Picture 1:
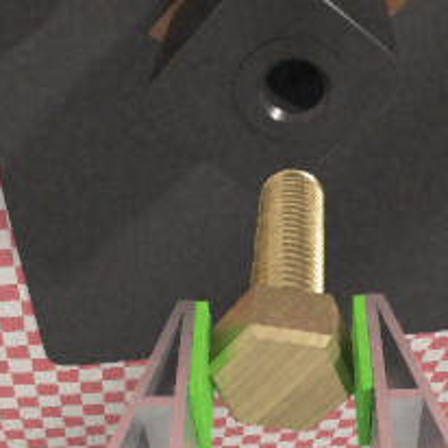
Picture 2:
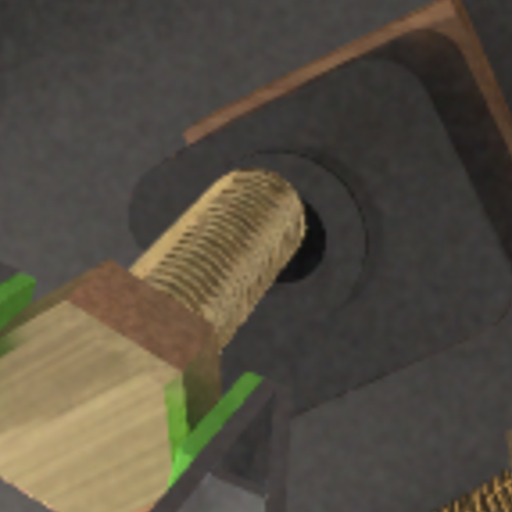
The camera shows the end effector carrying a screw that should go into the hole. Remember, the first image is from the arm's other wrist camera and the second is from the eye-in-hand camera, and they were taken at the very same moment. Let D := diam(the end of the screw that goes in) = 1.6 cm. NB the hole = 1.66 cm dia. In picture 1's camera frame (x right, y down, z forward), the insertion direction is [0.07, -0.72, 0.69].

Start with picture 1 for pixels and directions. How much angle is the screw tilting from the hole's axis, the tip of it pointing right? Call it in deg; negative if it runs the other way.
+1

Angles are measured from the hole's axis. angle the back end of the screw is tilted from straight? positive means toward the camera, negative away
+6°

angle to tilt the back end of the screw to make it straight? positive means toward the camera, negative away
-6°

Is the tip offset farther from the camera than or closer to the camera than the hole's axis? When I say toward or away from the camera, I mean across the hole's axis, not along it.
Farther

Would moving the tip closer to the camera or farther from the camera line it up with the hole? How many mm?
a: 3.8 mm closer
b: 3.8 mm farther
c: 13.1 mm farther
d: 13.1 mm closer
d
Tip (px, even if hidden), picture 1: (292, 195)
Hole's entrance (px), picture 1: (294, 90)
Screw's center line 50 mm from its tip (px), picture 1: (285, 320)
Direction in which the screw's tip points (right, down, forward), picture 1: [0.08, -0.64, 0.76]
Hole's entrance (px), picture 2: (278, 240)
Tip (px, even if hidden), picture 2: (257, 215)
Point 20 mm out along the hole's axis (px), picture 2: (247, 272)
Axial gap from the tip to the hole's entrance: 30.6 mm
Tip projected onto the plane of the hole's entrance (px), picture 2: (303, 173)
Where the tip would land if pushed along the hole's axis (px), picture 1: (294, 131)

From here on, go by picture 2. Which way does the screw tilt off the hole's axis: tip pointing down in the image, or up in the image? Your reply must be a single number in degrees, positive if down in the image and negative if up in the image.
-6

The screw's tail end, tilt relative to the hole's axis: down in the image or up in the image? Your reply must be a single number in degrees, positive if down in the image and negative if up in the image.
+6

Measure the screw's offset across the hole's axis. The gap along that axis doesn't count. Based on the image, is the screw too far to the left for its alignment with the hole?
No

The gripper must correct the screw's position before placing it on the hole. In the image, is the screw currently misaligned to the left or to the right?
To the right
